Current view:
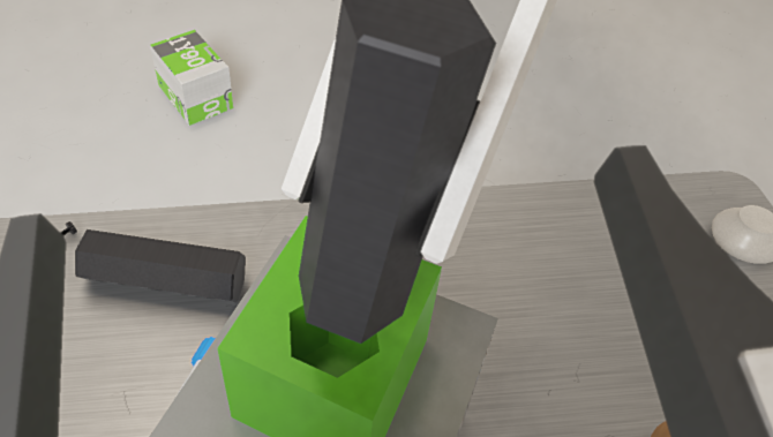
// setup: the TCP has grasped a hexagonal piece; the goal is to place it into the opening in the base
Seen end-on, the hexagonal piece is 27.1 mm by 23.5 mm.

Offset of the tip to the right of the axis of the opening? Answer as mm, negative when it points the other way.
3.7
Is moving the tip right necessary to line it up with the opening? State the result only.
No
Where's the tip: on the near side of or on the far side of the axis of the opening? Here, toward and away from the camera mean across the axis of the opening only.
Near side
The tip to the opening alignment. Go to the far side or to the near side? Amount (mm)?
5.0 mm to the far side
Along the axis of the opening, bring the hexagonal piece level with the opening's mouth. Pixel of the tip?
(346, 348)
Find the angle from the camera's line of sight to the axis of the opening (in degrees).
31.3
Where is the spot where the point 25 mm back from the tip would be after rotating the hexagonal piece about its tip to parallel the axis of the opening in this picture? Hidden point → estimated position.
(352, 232)
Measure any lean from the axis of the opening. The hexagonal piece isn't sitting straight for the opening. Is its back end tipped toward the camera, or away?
Away
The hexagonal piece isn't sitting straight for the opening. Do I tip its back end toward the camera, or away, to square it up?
Toward
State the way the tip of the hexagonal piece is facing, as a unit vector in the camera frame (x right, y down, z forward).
[-0.11, 0.73, 0.68]
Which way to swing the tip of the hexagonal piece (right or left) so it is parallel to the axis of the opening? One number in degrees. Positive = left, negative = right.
-6.6
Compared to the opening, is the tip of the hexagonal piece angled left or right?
Left.
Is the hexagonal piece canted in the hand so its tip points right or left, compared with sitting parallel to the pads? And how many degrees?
4.6 degrees left
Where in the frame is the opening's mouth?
(333, 331)
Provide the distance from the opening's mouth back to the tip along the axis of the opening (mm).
24.1
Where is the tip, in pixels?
(349, 297)
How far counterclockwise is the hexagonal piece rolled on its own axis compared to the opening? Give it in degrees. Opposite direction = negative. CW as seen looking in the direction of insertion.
5.4
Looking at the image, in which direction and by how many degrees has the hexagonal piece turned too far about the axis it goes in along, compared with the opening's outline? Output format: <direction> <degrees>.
counterclockwise 5.4
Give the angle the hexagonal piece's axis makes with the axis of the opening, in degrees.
7.1
